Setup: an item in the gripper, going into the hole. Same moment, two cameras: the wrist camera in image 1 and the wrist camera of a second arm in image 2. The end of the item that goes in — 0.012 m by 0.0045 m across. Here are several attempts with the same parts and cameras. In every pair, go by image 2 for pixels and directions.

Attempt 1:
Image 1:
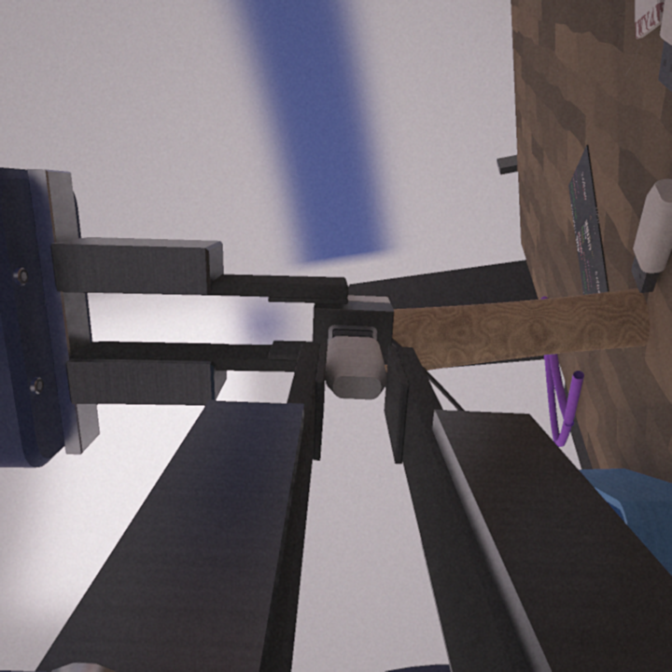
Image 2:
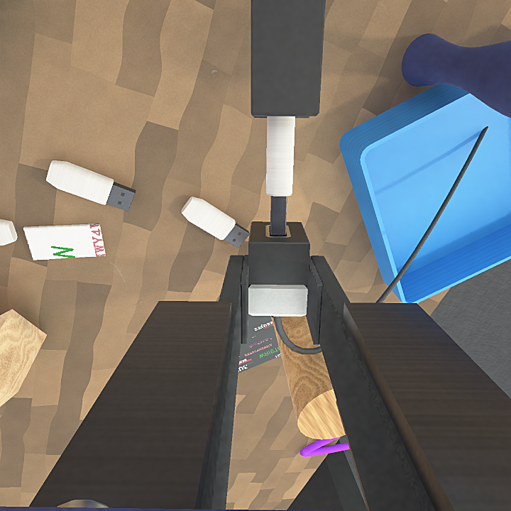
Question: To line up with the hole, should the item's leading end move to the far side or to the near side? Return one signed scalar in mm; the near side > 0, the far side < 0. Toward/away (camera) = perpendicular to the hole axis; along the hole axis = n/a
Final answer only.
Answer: 0.0

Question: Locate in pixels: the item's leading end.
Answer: (277, 230)

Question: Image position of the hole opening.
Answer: (277, 230)

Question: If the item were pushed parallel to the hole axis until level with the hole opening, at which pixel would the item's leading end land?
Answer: (277, 230)

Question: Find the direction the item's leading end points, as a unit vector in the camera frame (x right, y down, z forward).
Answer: [0.00, 0.95, 0.32]

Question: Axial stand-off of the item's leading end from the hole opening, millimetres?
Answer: 0.2 mm

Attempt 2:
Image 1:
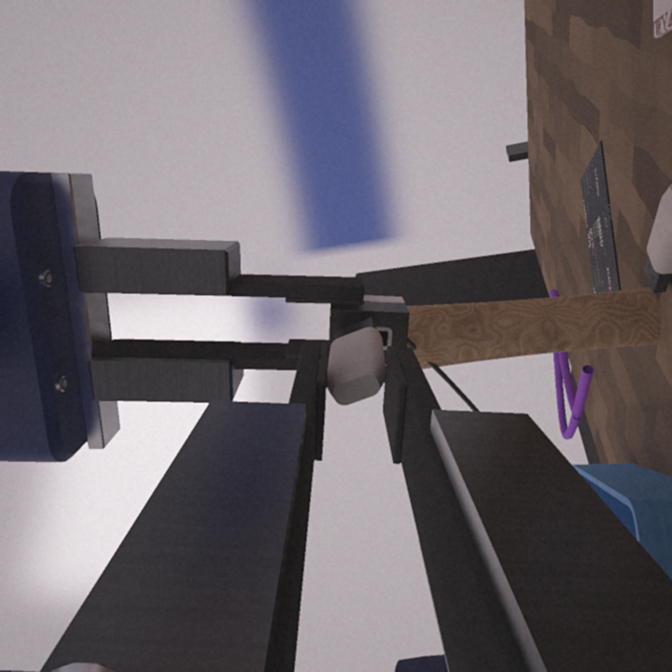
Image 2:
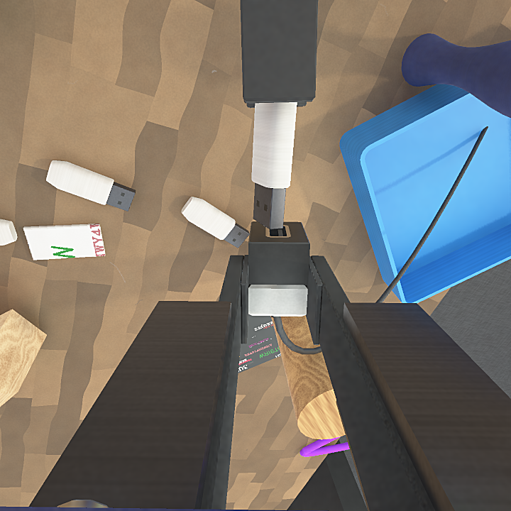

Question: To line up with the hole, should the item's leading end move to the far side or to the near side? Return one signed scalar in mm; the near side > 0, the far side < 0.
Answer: -4.0

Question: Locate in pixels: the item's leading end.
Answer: (267, 223)

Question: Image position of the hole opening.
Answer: (277, 230)

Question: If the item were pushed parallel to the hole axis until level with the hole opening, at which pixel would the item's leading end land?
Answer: (267, 234)

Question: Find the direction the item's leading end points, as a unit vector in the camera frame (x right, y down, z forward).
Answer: [-0.05, 0.94, 0.35]

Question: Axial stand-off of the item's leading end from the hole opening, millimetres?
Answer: 3.3 mm

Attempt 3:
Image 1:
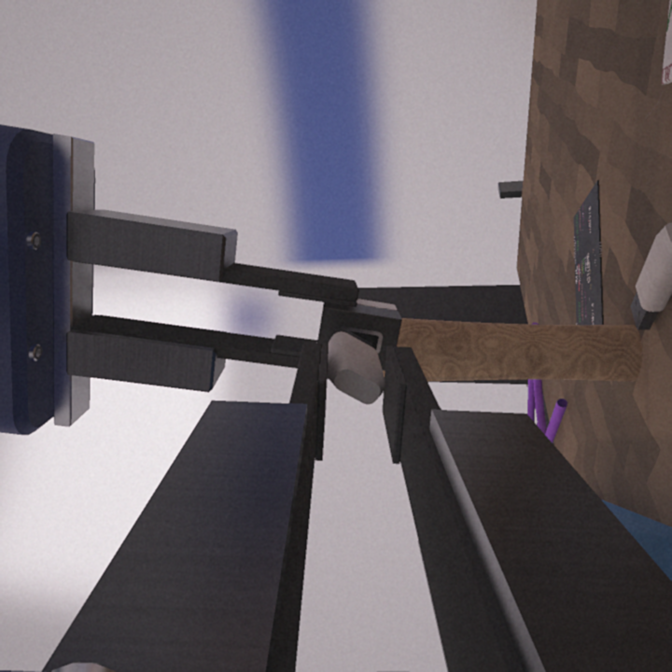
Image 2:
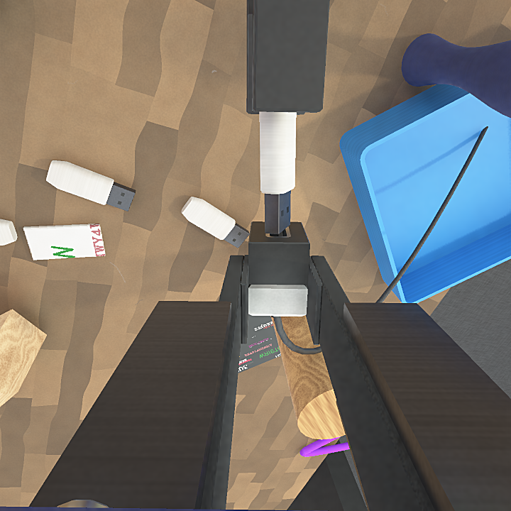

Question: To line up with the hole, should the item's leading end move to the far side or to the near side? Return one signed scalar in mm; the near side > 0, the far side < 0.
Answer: -2.0

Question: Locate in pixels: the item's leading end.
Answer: (278, 229)

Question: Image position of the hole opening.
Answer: (277, 230)

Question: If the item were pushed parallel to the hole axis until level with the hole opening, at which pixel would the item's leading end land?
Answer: (277, 232)

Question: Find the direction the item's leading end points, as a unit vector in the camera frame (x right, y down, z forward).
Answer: [0.02, 0.95, 0.32]

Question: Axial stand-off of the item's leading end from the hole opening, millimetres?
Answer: 1.1 mm

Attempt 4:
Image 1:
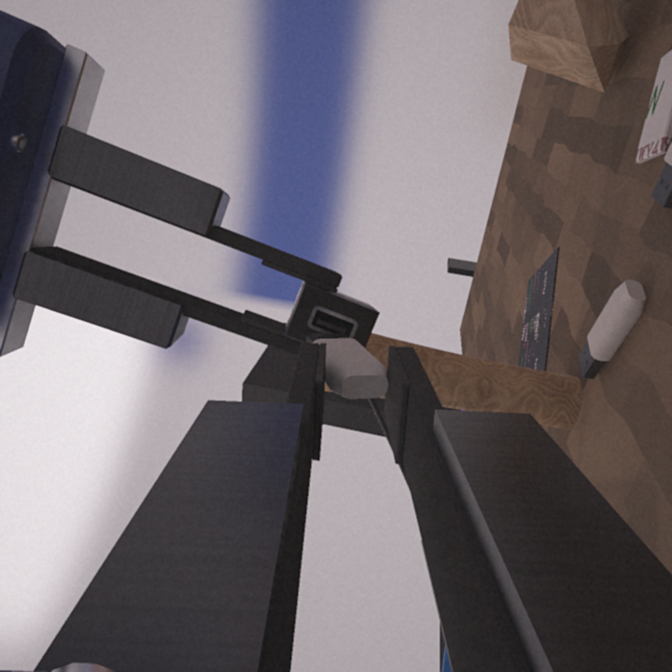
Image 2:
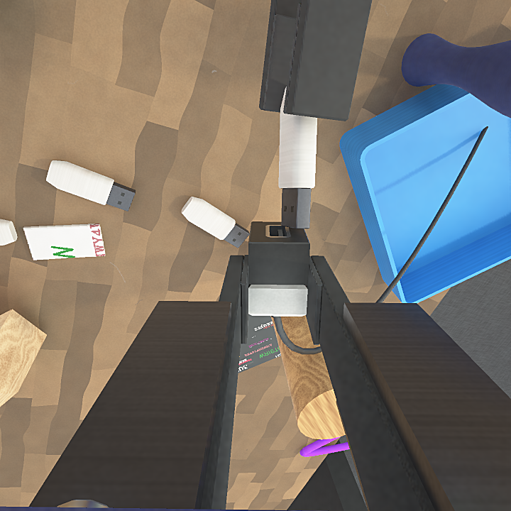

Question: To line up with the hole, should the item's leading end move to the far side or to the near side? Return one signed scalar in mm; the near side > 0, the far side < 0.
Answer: -0.2

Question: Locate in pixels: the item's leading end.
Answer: (294, 227)

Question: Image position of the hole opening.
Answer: (277, 230)

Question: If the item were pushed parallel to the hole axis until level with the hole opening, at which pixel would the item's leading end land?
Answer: (294, 231)

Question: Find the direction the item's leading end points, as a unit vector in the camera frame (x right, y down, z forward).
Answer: [-0.01, 0.99, 0.15]

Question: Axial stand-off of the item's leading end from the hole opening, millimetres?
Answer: 1.4 mm

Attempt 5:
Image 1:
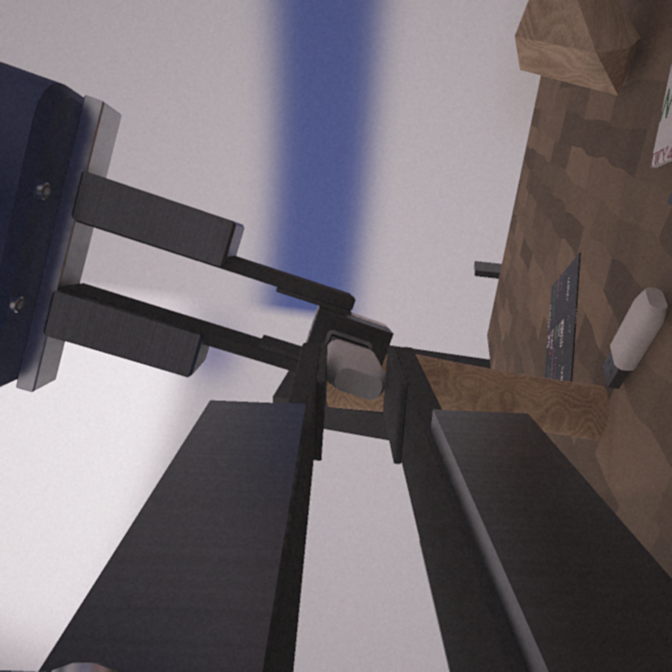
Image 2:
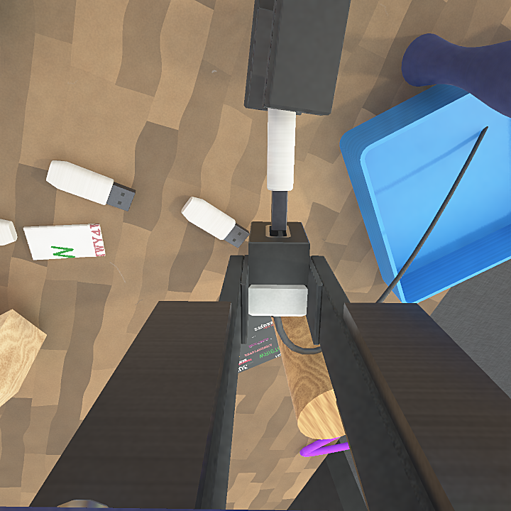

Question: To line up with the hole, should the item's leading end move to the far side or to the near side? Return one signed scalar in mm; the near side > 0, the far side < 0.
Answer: 0.1

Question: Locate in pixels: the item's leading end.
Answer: (278, 225)

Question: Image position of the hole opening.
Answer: (277, 230)

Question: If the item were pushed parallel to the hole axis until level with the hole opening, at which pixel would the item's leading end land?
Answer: (278, 230)

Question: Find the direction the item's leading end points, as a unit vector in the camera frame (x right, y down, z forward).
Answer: [-0.01, 0.95, 0.32]

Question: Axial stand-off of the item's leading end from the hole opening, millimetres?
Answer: 1.6 mm

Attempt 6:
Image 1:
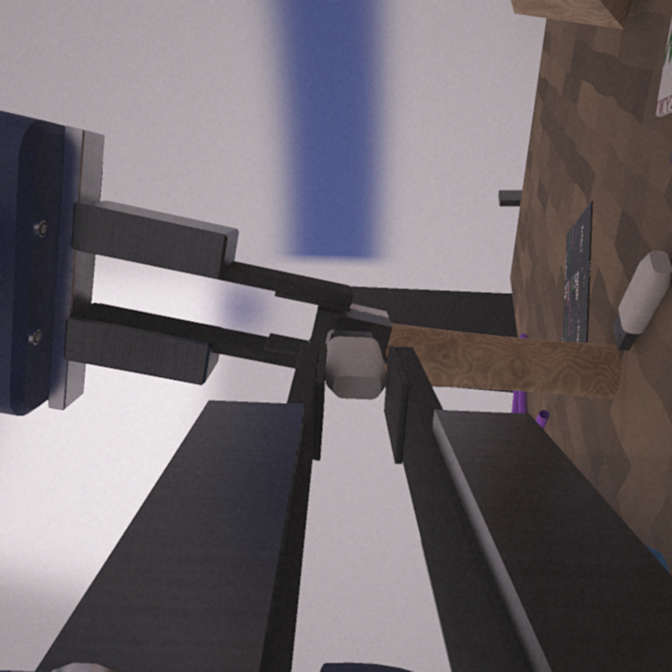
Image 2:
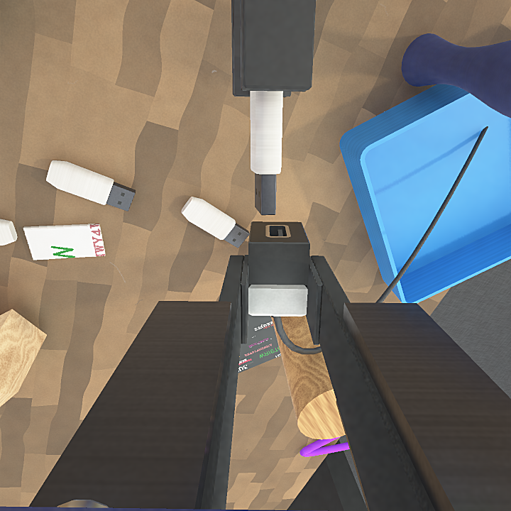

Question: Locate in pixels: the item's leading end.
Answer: (264, 211)

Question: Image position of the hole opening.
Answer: (277, 230)

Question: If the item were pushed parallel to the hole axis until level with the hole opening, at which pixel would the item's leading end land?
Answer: (264, 230)

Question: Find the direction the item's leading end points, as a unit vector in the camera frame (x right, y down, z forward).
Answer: [0.00, 0.95, 0.33]

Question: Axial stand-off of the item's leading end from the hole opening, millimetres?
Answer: 6.3 mm
